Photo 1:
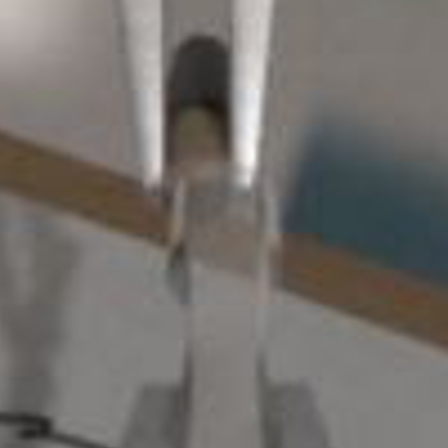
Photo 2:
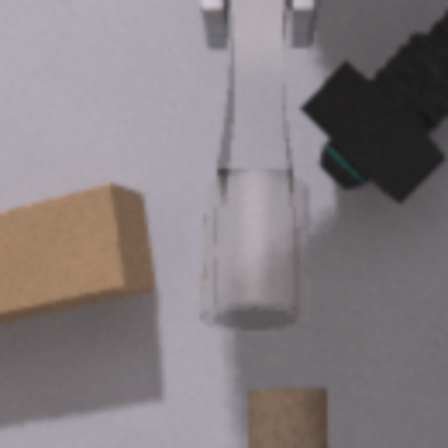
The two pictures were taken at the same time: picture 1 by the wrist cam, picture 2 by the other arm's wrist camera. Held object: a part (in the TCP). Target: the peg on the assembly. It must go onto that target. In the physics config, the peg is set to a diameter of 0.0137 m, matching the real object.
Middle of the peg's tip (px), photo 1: (196, 191)
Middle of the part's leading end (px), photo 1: (224, 205)
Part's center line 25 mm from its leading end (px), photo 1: (224, 275)
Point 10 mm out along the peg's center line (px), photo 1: (195, 206)
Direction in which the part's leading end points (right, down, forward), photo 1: [0.04, -0.36, 0.93]
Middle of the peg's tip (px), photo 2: (287, 389)
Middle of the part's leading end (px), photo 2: (255, 319)
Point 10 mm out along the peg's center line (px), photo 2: (286, 330)
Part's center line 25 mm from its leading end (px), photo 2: (256, 188)
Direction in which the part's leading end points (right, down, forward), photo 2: [0.00, 0.94, -0.35]
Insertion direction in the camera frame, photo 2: [0.01, 0.98, -0.18]
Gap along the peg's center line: 1.20 cm
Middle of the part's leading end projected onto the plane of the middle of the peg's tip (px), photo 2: (255, 389)
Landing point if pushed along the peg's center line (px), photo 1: (223, 187)
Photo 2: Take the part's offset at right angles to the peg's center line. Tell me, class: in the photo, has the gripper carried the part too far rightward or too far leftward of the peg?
It has carried it too far leftward.
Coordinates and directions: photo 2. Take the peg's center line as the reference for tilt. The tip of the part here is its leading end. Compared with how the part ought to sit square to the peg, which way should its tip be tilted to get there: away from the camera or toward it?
Away from the camera
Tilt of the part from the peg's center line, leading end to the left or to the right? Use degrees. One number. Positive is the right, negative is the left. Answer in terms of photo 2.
-1
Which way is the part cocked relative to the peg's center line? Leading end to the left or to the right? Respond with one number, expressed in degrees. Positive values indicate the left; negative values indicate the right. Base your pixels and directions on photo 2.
1
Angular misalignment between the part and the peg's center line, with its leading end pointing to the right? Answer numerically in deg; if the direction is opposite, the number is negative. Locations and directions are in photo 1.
0
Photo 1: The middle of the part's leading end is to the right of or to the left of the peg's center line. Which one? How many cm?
0.53 cm right
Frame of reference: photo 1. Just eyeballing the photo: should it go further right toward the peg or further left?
It should go further left.
